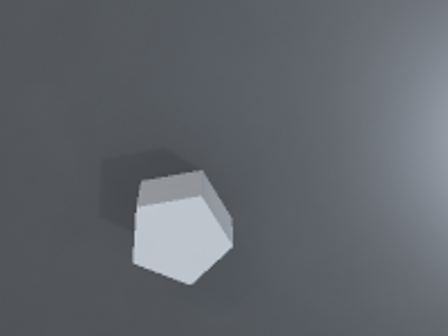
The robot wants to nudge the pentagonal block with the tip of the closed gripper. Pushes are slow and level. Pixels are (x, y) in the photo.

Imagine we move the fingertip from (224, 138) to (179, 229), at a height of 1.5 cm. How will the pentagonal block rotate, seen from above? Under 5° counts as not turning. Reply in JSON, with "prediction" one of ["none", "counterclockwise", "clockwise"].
{"prediction": "none"}

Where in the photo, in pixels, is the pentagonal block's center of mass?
(180, 226)

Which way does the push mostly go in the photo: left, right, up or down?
down
